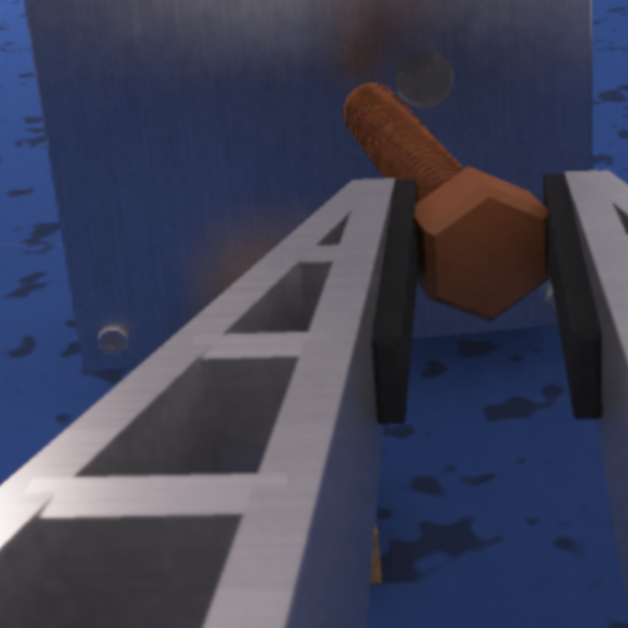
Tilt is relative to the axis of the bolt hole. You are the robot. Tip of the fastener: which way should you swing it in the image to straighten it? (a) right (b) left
a

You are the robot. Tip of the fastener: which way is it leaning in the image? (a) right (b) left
b

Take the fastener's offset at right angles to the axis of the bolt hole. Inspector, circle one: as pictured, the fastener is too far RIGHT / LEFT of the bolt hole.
Left

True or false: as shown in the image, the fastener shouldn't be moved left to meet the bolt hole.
True

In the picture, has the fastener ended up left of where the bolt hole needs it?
Yes
